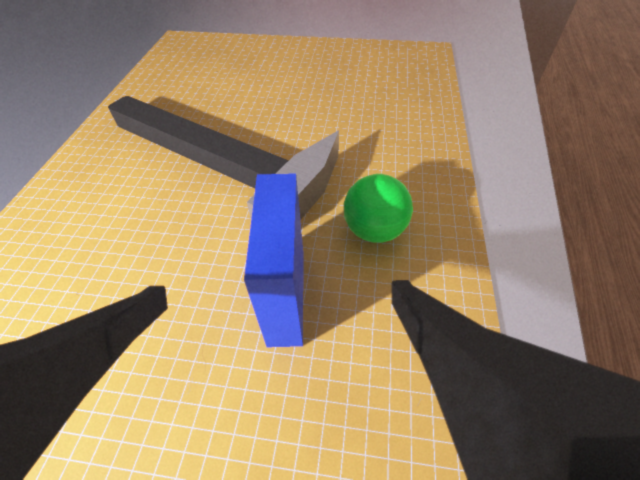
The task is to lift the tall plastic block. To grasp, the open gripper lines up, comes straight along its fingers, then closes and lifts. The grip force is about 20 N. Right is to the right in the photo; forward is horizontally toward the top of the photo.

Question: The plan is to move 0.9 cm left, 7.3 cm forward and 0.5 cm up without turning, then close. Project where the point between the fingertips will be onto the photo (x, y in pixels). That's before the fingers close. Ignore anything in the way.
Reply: [270, 163]

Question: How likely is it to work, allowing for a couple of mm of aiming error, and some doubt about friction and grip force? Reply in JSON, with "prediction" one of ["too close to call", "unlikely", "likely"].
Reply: {"prediction": "unlikely"}
